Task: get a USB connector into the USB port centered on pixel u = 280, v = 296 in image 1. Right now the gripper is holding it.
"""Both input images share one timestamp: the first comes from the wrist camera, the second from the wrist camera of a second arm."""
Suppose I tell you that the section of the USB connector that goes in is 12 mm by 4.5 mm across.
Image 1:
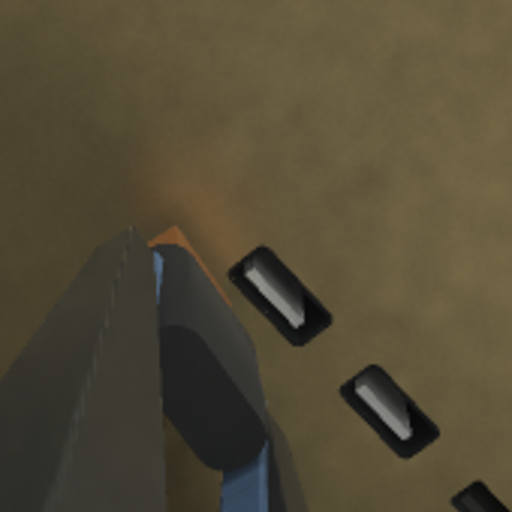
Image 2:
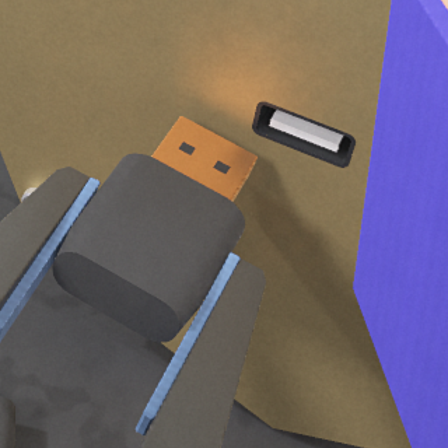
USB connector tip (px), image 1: (187, 273)
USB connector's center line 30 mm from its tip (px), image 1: (199, 385)
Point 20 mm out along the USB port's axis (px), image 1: (284, 380)
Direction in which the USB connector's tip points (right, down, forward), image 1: [-0.08, -0.27, 0.96]
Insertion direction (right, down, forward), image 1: [0.00, -0.34, 0.94]
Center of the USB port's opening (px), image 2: (302, 134)
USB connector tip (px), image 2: (214, 145)
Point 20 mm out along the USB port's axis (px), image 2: (249, 234)
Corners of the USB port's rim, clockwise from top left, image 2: (261, 103), (352, 138), (343, 165), (255, 130)
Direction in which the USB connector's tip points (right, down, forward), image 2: [0.47, -0.51, 0.72]
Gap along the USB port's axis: 3.0 mm
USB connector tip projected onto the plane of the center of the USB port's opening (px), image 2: (222, 132)
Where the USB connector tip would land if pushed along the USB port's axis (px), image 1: (188, 262)

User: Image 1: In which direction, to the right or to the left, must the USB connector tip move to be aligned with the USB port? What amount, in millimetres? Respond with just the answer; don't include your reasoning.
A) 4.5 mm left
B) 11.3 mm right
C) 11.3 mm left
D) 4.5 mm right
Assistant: B

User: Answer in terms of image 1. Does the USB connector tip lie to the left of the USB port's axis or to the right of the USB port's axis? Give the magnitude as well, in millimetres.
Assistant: Left, 11.3 mm

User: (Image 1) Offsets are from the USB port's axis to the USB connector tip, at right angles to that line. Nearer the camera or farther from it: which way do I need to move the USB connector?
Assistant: Farther from it.

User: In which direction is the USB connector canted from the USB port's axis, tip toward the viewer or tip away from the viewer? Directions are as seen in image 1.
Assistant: Away

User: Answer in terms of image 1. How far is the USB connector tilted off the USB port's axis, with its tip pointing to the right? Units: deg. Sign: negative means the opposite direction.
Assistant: -4

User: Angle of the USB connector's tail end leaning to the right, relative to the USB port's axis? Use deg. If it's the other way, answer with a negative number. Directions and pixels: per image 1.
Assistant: 4

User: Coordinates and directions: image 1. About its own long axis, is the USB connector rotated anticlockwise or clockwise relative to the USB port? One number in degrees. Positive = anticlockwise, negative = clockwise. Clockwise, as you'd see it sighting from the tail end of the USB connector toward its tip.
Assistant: -8

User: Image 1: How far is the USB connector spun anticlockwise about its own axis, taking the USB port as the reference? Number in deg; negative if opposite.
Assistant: -8
